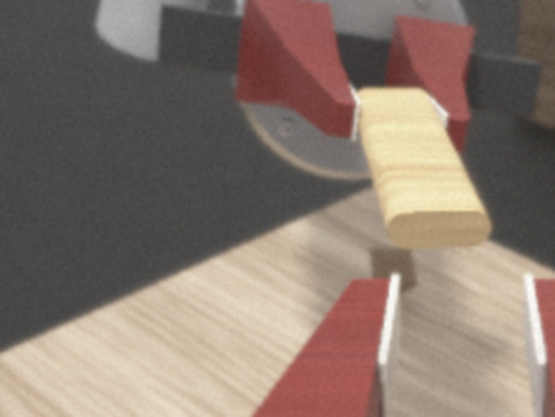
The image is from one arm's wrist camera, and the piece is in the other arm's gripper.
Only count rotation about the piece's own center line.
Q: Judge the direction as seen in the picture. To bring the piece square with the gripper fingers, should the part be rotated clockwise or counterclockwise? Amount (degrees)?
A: 8 degrees clockwise
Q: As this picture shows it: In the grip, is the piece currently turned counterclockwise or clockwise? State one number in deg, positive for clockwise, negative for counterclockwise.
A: -8
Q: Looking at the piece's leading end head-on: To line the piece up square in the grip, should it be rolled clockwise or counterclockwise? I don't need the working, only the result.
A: clockwise
